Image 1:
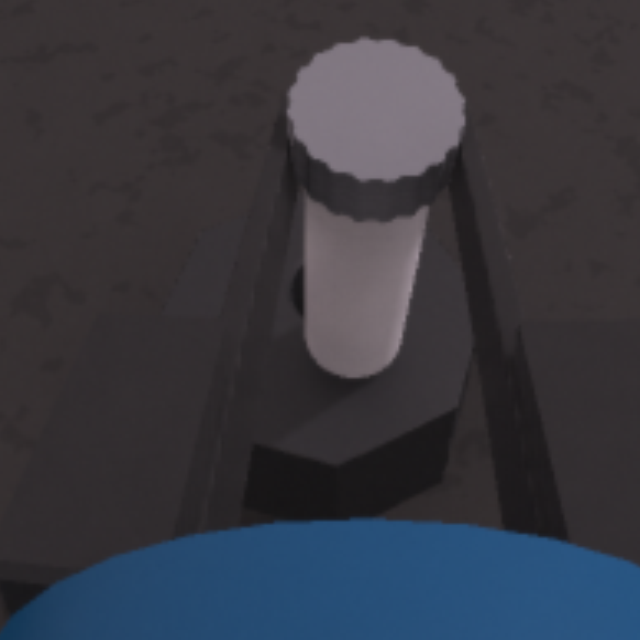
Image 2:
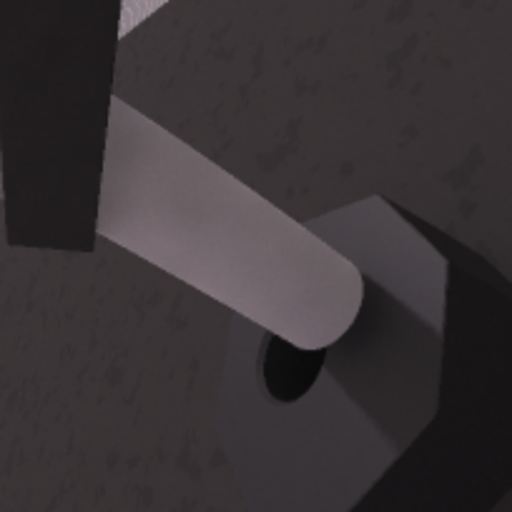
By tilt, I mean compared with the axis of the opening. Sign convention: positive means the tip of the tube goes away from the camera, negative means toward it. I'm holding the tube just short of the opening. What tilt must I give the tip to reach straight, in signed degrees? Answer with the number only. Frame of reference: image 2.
-6.3
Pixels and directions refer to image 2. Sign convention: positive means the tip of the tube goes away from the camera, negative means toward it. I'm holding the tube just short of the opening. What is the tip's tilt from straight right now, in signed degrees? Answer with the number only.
6.3
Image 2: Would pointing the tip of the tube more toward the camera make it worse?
No
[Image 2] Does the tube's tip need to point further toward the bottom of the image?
No
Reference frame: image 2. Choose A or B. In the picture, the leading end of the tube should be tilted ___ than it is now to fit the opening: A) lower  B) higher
B
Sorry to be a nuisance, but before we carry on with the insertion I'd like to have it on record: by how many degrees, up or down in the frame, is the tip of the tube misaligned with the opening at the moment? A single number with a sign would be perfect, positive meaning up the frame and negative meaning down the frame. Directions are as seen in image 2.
-7.5°
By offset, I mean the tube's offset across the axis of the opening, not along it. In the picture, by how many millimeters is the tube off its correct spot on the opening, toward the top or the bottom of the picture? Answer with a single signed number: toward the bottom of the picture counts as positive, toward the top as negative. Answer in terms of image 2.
-13.4 mm
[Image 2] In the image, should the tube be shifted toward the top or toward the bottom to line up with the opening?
Toward the bottom
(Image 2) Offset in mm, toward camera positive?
11.3 mm
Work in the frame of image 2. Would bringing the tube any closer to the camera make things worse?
Yes
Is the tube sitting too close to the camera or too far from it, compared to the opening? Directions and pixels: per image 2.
Too close
